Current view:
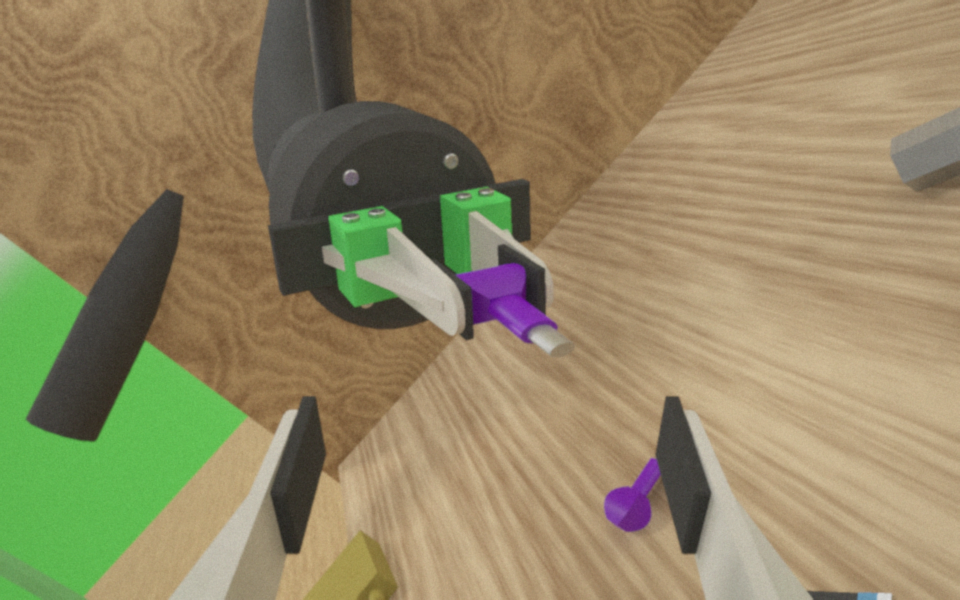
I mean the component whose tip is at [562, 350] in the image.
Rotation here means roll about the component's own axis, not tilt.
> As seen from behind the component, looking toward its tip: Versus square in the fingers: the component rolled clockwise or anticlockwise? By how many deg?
Anticlockwise, 2°
